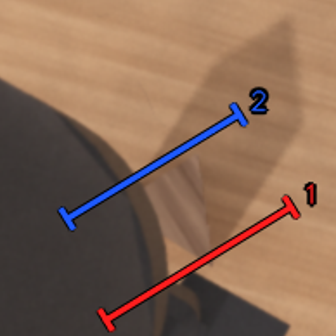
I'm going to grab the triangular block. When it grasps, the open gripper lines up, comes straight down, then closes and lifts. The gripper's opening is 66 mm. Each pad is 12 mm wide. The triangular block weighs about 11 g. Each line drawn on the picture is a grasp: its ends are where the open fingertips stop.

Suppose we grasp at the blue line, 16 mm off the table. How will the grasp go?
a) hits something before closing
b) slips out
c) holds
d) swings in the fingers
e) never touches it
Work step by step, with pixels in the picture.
Open fingertips: (67, 218) and (238, 114)
Way in: clear.
The fingers overlap it by 22 mm from their tips.
Width at the pads: 29 mm
Once gripped, the pads press on it head-on.
Weight: about 11 g
Center of mass: (177, 208), 11 mm horizontally from the middle of where it's gripped
The pads can hold that.
Answer: c
